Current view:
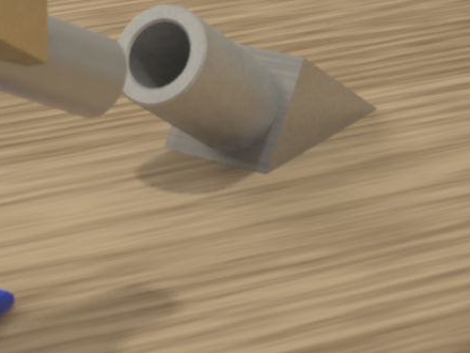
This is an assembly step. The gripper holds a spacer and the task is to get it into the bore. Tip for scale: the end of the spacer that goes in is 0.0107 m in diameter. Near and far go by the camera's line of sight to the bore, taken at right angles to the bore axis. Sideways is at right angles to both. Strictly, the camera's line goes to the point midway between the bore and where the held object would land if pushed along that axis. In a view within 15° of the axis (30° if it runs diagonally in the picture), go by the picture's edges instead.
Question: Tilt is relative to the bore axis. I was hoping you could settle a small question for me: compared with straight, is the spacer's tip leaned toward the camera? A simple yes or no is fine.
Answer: Yes

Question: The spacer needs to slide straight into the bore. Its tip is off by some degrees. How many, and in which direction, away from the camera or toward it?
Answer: 7.6 degrees, toward the camera.

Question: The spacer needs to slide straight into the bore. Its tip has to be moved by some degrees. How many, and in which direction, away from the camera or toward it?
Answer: 7.6 degrees, away from the camera.

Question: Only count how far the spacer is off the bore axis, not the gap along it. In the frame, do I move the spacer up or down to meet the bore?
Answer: up

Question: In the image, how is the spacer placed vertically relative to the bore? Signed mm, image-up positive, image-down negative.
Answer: -7.3 mm

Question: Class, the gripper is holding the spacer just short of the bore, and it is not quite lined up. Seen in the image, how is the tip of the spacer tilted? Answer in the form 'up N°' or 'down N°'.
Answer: up 8.7°

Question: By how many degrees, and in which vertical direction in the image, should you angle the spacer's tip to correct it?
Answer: 8.7° down

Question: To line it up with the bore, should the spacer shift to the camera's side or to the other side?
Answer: the other side

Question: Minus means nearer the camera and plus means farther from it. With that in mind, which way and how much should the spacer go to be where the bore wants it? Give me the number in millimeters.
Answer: +23.9 mm

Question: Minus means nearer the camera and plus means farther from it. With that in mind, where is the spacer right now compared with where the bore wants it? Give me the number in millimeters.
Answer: -23.9 mm
